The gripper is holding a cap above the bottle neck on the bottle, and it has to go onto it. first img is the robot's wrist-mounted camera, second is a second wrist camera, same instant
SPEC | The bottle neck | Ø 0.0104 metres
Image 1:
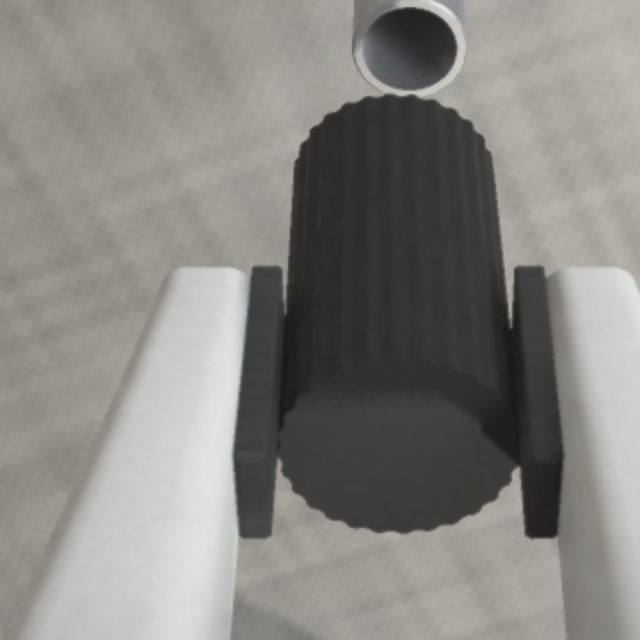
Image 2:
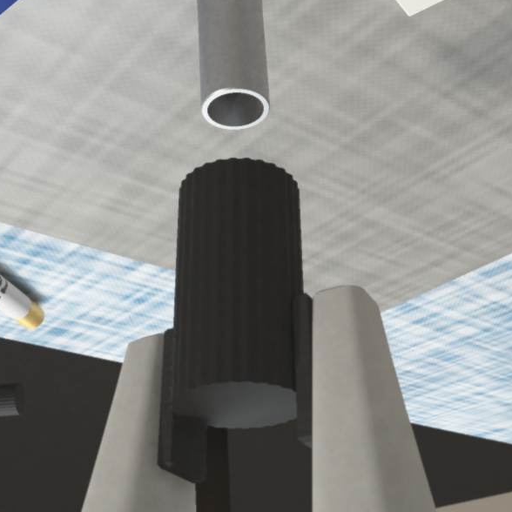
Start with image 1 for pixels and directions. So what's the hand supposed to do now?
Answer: Swing the cap's rear end 4° toward the camera, pivoting on its leading end. Move the cap 1.4 mm right and 2.9 mm toward the camera. Then slide it straight on.
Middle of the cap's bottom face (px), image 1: [393, 176]
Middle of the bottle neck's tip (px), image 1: [409, 49]
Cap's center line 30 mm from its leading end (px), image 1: [399, 445]
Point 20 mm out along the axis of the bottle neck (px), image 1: [411, 170]
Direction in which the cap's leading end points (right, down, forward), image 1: [-0.01, -0.55, 0.83]
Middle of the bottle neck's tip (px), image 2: [235, 110]
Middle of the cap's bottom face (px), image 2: [239, 193]
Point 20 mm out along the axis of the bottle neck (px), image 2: [242, 228]
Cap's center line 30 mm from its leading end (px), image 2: [239, 403]
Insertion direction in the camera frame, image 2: [-0.06, -0.89, 0.45]
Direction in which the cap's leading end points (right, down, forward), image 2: [-0.01, -0.87, 0.50]
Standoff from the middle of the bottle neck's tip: 16.3 mm
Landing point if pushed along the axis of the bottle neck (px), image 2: [234, 96]
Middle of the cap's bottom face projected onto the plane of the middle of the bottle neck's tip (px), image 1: [394, 78]
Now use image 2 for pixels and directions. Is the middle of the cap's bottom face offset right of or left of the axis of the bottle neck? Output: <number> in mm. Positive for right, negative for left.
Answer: -0.1
